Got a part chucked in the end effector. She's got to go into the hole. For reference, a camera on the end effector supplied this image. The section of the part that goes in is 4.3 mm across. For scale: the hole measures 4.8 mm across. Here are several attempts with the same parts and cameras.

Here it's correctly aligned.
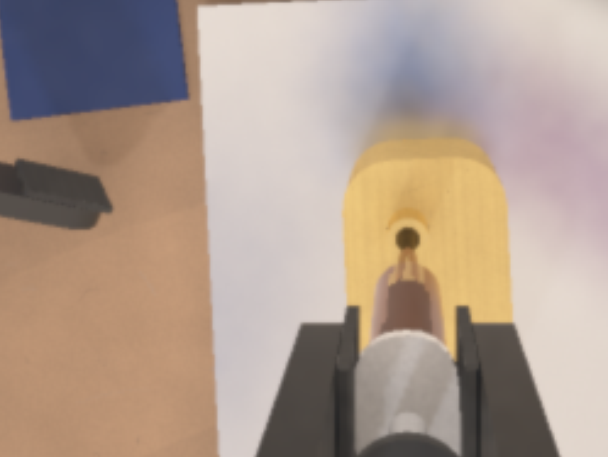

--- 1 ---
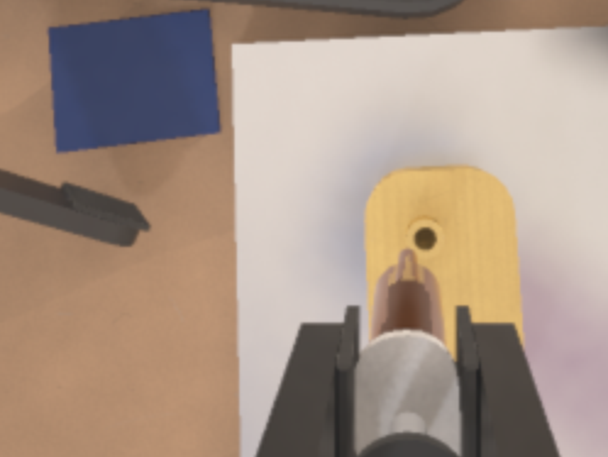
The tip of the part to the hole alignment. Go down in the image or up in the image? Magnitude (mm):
0.0 mm
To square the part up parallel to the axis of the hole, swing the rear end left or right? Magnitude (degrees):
0.2 deg right
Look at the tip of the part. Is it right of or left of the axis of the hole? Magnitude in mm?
3.8 mm left
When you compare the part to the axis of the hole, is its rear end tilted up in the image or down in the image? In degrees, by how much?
8.9 deg down
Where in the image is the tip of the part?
[407, 257]

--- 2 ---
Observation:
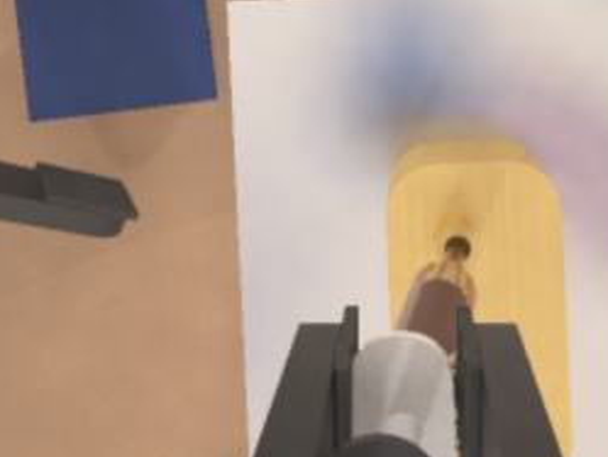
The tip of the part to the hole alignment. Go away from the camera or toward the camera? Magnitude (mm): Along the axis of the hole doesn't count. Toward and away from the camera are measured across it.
1.0 mm toward
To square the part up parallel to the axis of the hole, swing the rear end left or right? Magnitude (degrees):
7.8 deg right
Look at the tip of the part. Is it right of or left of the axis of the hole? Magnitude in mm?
0.7 mm left
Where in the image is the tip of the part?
[455, 256]

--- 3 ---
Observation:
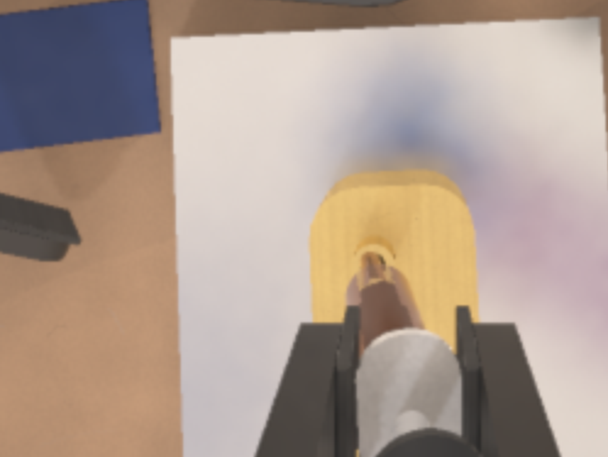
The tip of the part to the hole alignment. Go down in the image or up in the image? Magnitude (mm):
3.4 mm down
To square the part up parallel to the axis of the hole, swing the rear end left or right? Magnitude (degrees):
6.2 deg left
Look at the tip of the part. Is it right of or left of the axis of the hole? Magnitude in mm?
0.2 mm left
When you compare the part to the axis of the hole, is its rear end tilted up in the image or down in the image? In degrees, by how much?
3.7 deg down
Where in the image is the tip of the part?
[369, 261]

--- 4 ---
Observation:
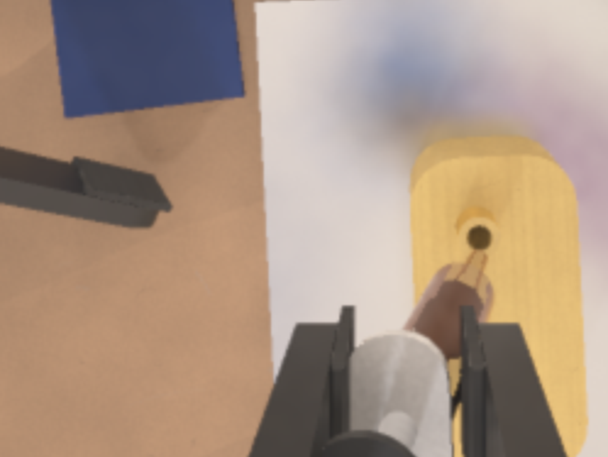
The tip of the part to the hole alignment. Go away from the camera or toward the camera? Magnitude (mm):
0.5 mm toward
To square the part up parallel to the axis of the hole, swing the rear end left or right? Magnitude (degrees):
11.4 deg right
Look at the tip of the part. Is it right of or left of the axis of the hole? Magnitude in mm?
1.1 mm left
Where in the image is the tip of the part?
[478, 258]

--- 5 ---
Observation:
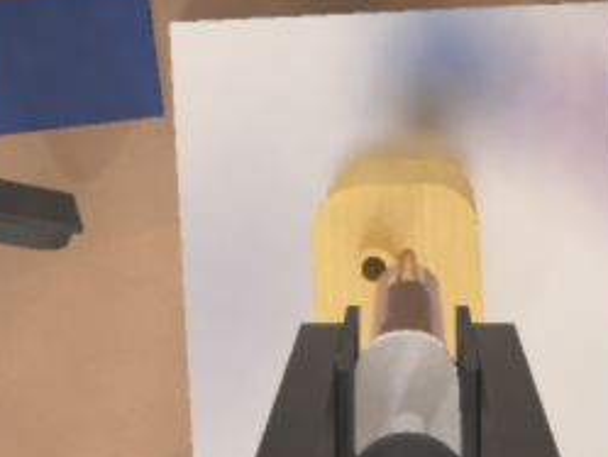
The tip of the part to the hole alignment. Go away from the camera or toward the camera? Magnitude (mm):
5.3 mm away
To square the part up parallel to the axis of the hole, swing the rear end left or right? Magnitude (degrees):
1.9 deg left
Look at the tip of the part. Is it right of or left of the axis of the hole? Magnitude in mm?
5.7 mm right
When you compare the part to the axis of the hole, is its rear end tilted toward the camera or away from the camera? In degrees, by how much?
1.6 deg toward
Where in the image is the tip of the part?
[407, 257]

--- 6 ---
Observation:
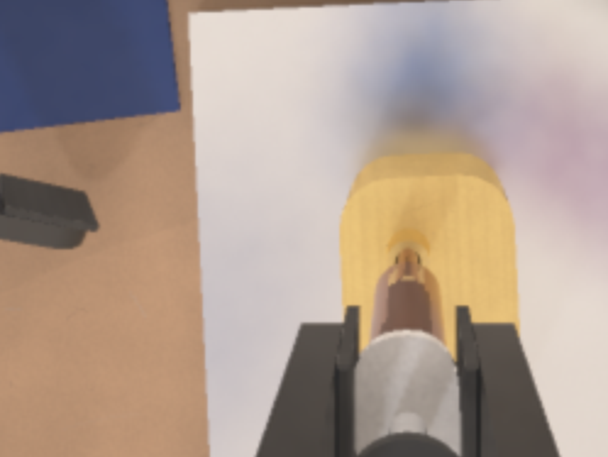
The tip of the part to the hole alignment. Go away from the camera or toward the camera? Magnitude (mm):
1.1 mm away
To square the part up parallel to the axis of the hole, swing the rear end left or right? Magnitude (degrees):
0.9 deg left
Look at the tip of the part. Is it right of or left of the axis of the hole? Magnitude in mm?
0.1 mm left
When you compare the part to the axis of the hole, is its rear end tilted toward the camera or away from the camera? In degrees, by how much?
0.0 deg
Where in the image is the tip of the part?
[407, 257]

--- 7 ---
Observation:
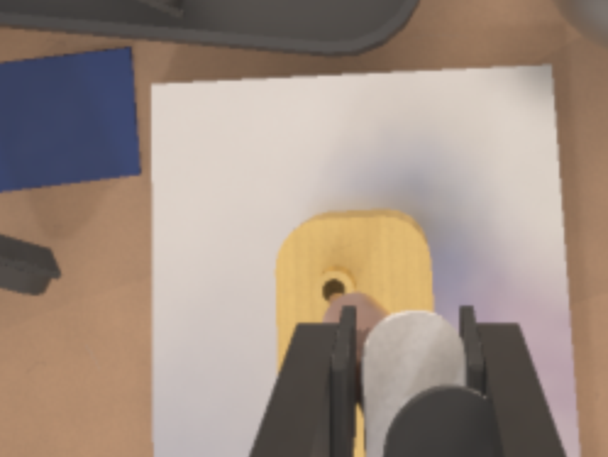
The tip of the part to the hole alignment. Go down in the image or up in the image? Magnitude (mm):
1.7 mm down
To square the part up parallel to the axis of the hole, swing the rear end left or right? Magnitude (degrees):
11.7 deg left
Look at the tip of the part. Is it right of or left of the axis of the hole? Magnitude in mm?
2.6 mm right
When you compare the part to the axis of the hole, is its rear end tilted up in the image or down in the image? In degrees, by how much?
1.2 deg down
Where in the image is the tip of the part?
[337, 303]
